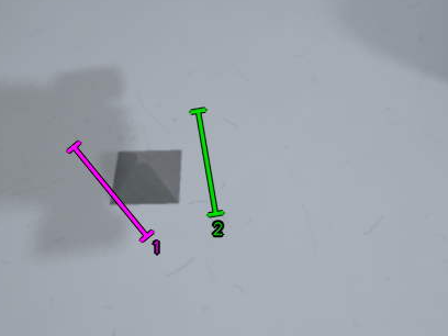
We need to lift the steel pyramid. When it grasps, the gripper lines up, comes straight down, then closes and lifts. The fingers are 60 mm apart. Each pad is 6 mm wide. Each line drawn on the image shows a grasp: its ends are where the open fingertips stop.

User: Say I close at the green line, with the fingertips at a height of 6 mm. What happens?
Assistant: The fingers miss it, and close on air.
